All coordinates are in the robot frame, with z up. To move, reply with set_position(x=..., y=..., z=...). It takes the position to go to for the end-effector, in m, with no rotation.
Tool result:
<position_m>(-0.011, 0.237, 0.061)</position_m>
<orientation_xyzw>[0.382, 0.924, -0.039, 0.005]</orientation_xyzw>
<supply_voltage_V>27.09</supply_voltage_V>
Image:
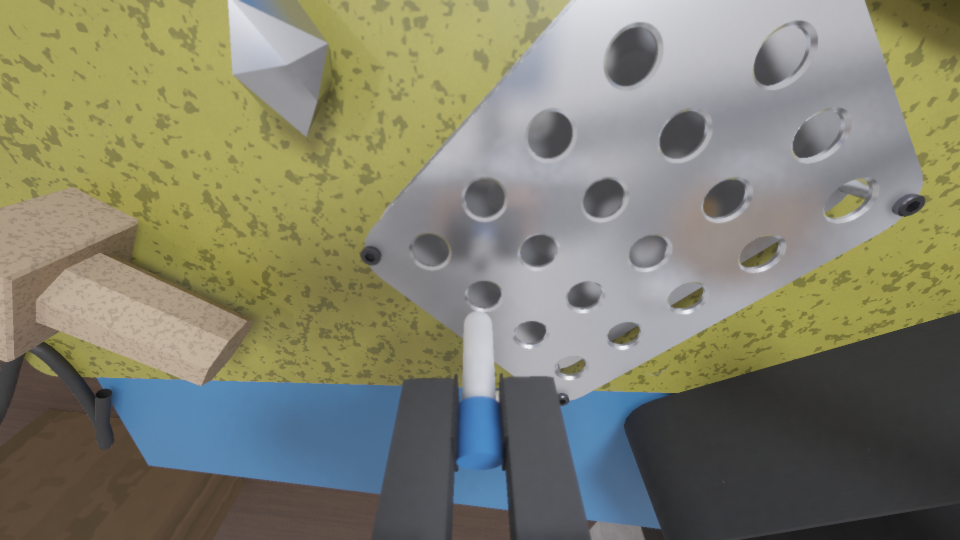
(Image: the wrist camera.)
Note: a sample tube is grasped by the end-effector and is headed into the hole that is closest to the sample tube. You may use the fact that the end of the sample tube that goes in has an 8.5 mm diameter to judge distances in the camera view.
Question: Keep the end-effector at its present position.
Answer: set_position(x=-0.011, y=0.237, z=0.061)
